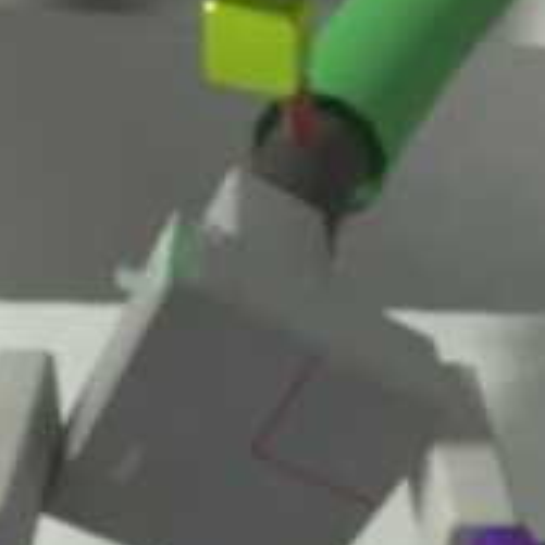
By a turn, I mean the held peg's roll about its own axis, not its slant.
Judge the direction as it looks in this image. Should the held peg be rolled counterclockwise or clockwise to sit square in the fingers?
counterclockwise
